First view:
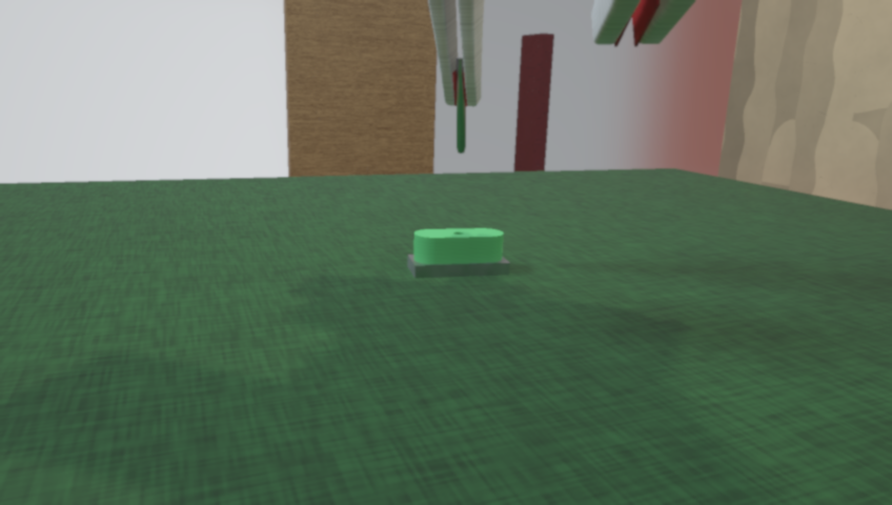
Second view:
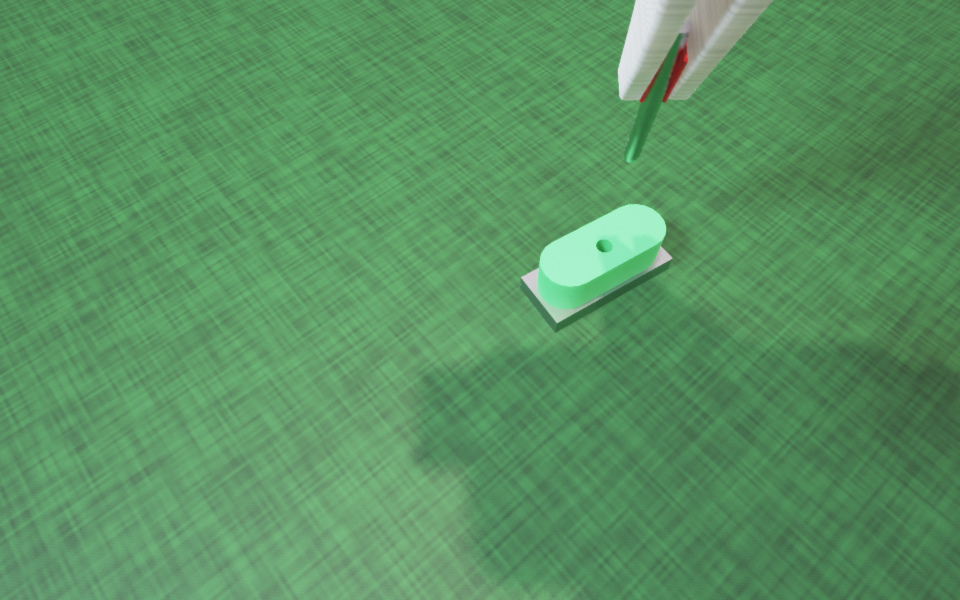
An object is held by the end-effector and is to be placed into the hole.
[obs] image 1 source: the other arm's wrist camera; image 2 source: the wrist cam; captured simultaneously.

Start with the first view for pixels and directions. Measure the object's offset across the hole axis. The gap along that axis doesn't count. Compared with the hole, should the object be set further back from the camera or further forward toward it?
Further back
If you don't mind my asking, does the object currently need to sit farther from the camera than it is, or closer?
farther
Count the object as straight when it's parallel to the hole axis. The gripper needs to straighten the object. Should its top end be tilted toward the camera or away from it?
away
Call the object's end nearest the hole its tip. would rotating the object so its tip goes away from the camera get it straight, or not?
no
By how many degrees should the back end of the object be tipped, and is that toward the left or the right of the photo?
2.2°, toward the right.
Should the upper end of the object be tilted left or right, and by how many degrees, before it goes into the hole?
Right, 2.2 degrees
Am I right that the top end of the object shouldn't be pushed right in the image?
No
